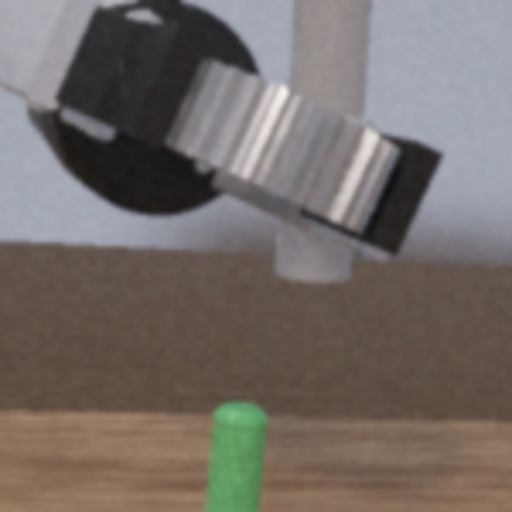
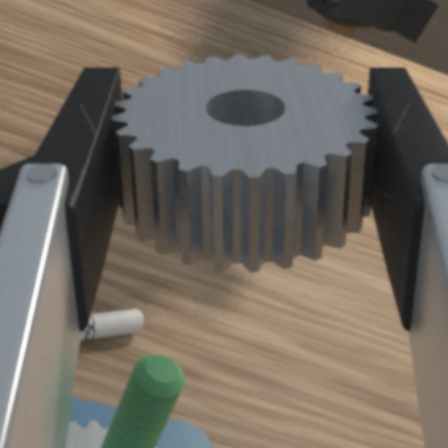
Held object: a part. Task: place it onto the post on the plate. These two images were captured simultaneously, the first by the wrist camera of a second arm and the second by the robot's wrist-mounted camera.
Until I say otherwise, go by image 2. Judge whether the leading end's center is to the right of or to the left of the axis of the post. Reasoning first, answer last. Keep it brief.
Leading end at x=245, y=193, post at x=162, y=368
Gap along the axis ≈ 48.5 mm
Pushed straight on, it lands at x=168, y=369
Its miss has a component of 5.6 px right
Scale that way ≈ 4.57 px/mm
Offset = 5.6 / 4.57 = 1.2 mm
Answer: Right
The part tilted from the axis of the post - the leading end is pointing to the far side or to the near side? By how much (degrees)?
Far side, 5°
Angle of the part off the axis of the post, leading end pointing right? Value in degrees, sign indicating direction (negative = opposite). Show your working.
Leading end at x=245, y=193
10 mm back along its center line: x=245, y=148
If it were straight, that would be at x=263, y=151
The difference has a component of 17.8 px left
At about 5.25 px/mm, that's 17.8 / 5.25 = 3.4 mm
Its tail end leans asin(3.4 / 10) = 20° that way, so its leading end points right
Answer: 20
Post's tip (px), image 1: x=241, y=407
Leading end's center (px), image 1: x=256, y=186
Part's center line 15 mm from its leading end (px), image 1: x=286, y=121
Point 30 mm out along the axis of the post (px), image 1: x=254, y=272
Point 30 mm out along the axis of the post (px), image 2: x=207, y=263
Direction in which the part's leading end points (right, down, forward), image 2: [0.00, 0.90, 0.45]
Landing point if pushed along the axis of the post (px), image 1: x=236, y=407
